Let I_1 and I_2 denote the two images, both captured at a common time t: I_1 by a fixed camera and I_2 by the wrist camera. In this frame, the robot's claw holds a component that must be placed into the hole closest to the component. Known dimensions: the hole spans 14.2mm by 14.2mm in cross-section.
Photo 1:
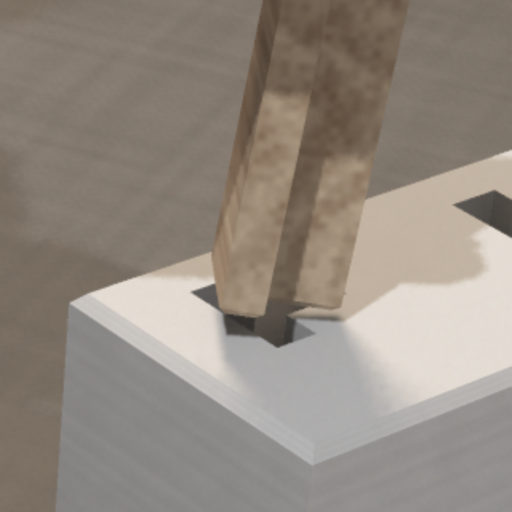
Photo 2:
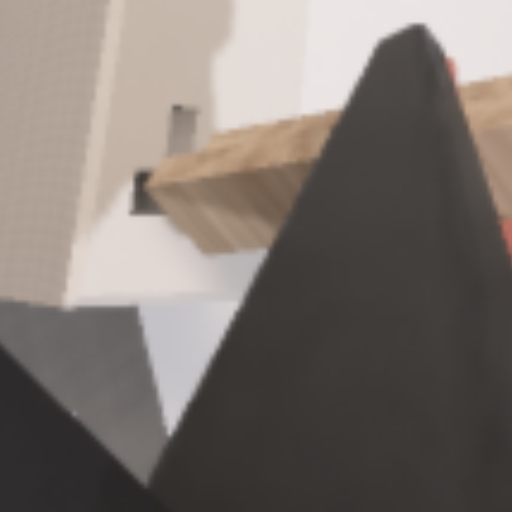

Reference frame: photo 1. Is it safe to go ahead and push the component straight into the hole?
No. Swing the component's rear end 5.6° to the left and 5.6° nearer to the camera, pivoting on its leading end. Twist it 37.5° anticlockwise, as seen from its rear end. Shift the component 0.0008 m to the right and 0.0030 m further from the camera. Then guide it straight in.
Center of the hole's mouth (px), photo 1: (282, 301)
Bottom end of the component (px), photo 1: (275, 297)
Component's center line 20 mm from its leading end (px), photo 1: (313, 122)
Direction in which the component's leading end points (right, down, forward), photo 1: [-0.17, 0.88, 0.44]
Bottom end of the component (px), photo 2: (195, 181)
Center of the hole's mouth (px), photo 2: (178, 160)
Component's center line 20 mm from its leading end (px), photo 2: (306, 163)
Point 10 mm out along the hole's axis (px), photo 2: (230, 161)
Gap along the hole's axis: 0.0020 m
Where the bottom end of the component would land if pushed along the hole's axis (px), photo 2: (184, 181)
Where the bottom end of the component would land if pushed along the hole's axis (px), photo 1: (274, 314)

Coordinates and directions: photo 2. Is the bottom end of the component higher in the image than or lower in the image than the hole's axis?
Lower

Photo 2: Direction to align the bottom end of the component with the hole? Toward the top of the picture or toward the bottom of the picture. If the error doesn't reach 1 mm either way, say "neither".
Up

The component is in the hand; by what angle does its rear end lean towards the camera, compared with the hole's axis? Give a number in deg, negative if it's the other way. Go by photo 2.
-0.2

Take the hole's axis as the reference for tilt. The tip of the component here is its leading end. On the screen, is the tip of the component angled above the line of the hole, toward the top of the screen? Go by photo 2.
No

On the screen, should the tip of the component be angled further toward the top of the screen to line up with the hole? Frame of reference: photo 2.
Yes
